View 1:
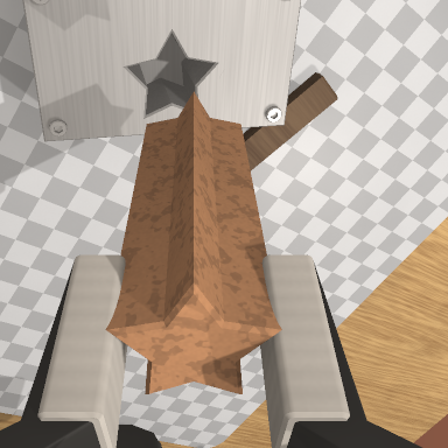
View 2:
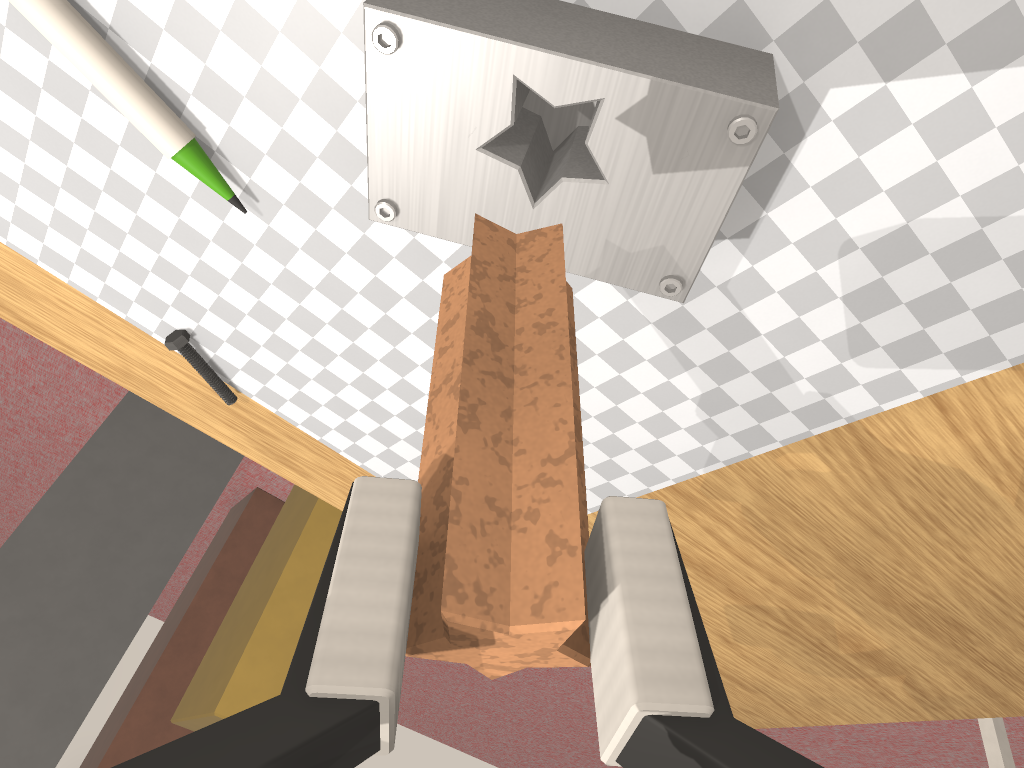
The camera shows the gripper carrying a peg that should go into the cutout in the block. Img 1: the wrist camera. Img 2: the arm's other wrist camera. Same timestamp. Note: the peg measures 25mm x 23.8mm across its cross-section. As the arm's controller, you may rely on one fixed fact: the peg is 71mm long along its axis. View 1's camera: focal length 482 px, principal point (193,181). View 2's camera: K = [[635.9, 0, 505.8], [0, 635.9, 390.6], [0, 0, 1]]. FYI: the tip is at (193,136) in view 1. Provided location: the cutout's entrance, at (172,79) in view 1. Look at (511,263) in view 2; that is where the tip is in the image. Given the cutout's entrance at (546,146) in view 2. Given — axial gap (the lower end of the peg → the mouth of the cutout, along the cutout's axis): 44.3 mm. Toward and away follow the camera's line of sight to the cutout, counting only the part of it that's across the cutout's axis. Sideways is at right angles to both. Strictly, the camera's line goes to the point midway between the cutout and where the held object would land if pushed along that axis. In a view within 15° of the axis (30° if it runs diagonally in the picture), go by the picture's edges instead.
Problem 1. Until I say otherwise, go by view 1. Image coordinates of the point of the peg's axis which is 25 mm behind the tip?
(193,185)

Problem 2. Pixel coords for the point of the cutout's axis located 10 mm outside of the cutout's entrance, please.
(177,90)

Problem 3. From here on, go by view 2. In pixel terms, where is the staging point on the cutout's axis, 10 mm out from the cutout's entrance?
(538,168)

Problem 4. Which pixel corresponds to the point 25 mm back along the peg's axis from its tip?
(509,362)

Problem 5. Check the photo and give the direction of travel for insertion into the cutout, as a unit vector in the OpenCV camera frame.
[0.22, -0.74, 0.64]

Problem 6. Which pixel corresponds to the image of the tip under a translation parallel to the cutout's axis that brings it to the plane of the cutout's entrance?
(552,147)

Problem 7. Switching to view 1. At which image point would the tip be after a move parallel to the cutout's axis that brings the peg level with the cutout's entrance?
(167,80)

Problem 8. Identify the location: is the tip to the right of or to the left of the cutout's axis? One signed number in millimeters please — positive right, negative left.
-1.3

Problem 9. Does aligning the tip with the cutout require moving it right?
yes

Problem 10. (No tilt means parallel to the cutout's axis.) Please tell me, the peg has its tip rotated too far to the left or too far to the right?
Too far to the right.

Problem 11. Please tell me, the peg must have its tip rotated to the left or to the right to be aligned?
To the left.

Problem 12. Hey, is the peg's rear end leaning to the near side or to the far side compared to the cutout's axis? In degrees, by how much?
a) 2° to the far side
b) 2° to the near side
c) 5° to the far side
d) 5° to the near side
d

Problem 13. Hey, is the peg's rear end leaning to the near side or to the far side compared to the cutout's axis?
near side

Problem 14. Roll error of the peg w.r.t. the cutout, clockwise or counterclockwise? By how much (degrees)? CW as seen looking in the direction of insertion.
1° counterclockwise

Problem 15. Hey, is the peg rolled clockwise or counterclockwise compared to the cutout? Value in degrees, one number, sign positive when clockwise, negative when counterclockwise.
-1

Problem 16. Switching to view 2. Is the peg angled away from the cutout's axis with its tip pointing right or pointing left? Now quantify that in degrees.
12° left
